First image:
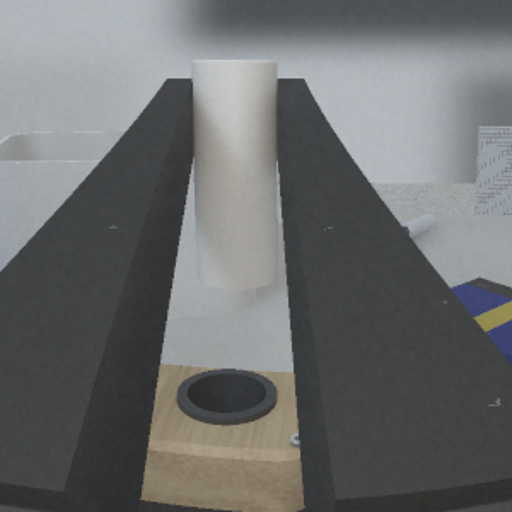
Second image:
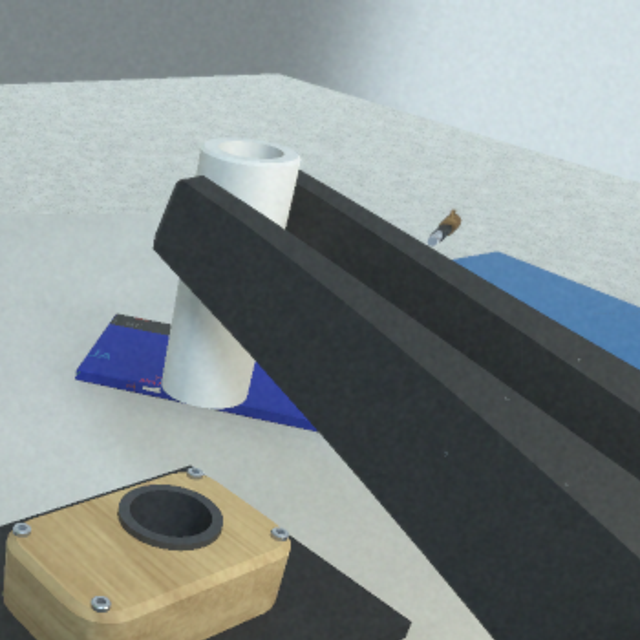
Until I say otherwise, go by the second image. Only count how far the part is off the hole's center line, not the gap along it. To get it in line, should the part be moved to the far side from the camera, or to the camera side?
To the camera side, 3 mm.
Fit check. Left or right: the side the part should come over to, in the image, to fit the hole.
Left
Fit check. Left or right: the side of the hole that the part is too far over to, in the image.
Right
